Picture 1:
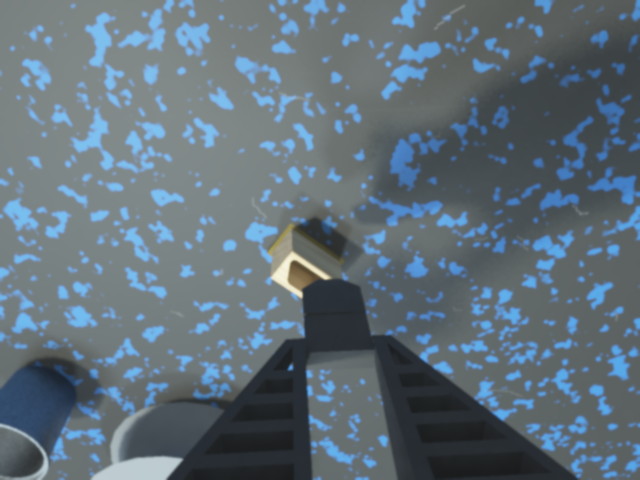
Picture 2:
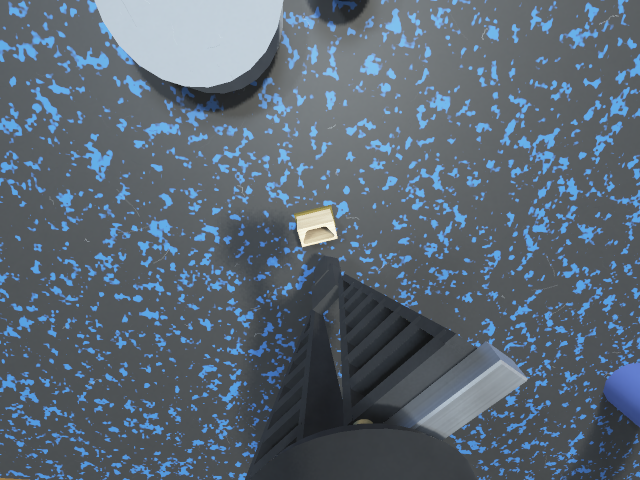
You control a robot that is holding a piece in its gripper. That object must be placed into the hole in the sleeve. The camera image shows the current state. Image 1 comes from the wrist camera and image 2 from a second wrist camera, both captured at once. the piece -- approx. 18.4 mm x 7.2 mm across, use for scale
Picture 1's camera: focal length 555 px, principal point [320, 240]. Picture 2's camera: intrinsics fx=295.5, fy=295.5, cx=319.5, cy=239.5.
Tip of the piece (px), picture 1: [329, 282]
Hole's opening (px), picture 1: [308, 282]
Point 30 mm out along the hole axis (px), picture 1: [313, 325]
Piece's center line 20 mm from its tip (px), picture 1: [333, 315]
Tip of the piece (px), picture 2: [323, 259]
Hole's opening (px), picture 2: [317, 234]
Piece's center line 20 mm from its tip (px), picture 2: [325, 276]
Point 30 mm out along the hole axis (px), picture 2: [322, 258]
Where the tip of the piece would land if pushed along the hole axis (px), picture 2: [320, 247]
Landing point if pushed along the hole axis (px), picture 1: [325, 263]

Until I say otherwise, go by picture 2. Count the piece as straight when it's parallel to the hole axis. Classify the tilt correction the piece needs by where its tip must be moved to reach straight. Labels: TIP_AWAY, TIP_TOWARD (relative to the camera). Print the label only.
TIP_TOWARD

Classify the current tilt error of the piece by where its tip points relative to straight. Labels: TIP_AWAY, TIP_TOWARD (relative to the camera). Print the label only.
TIP_AWAY

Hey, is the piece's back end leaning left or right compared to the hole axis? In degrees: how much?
1.5° left

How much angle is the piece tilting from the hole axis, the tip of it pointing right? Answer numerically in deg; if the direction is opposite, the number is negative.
1.5

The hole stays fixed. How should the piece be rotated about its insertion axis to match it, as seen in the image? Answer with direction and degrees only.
clockwise 38.7 degrees

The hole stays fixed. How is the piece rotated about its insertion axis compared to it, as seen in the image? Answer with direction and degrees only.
counterclockwise 38.7 degrees

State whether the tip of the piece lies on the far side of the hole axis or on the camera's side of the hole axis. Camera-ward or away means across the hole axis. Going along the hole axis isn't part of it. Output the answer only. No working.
Far side

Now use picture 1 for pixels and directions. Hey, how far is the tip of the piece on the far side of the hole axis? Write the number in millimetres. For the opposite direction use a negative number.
-6.7

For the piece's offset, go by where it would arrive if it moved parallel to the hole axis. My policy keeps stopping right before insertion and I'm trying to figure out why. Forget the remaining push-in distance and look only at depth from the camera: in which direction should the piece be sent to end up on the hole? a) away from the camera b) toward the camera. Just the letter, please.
a
